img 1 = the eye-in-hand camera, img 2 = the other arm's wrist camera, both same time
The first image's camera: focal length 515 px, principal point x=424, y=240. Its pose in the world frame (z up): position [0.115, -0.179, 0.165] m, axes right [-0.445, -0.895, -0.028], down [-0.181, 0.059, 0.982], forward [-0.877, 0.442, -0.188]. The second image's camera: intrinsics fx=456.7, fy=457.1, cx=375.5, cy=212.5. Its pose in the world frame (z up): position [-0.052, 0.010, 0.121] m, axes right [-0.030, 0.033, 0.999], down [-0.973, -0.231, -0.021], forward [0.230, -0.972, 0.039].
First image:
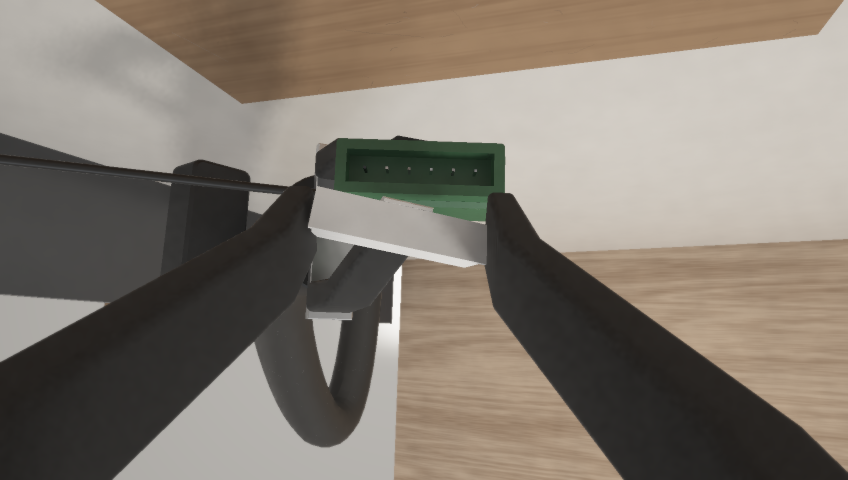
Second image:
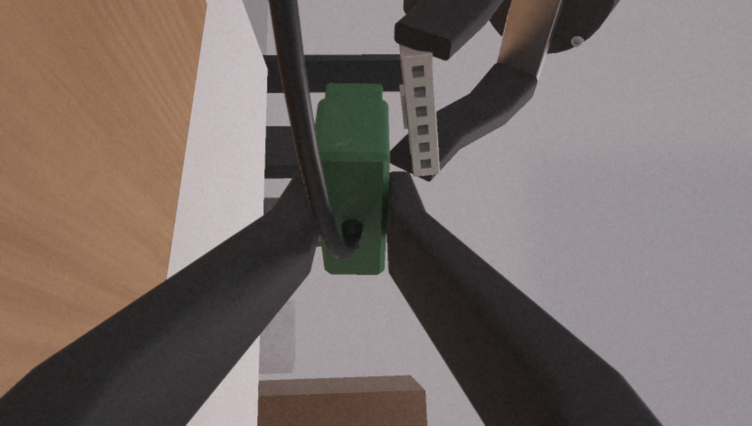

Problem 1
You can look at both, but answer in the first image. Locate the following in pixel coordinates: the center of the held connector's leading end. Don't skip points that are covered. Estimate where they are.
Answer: x=393, y=235
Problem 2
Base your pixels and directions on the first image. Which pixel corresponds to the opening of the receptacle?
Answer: x=420, y=167
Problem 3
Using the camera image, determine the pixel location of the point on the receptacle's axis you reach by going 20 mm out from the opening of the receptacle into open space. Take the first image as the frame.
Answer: x=420, y=142
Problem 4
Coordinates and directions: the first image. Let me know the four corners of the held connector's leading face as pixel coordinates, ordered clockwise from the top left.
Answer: x=318, y=202, x=469, y=235, x=464, y=267, x=311, y=235
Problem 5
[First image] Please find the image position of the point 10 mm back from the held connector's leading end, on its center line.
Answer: x=399, y=229
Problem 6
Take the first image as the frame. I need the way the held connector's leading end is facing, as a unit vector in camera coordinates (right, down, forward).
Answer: [-0.21, 0.13, 0.97]
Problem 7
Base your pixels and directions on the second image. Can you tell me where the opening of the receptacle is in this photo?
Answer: x=355, y=149
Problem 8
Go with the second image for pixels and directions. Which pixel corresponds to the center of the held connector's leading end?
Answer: x=422, y=120
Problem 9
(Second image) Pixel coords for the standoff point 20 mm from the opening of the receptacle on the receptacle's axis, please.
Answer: x=357, y=108
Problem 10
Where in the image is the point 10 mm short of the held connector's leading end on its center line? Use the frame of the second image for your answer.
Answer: x=419, y=106
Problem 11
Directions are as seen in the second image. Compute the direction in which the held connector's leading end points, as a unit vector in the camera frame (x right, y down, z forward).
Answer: [-0.01, 0.61, -0.79]
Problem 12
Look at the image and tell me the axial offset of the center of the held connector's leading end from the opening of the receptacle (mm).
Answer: 6
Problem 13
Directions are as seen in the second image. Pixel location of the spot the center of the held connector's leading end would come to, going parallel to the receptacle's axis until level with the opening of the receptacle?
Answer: x=423, y=133
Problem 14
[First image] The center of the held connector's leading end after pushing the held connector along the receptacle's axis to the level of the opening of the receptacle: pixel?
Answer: x=394, y=239
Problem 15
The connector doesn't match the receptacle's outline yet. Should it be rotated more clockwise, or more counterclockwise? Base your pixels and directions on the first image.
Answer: It should be rotated more counterclockwise.
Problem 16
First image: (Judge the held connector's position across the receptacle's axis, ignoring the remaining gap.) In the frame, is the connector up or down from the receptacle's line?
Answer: It's down from the line in the frame.
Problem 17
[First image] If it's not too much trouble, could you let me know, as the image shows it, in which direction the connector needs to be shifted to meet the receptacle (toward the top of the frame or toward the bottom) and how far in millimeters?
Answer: Toward the top of the frame, 19 mm
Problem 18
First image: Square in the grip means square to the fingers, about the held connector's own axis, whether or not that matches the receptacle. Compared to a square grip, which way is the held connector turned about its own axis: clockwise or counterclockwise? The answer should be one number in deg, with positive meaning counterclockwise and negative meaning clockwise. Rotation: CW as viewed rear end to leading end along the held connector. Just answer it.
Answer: -8.7
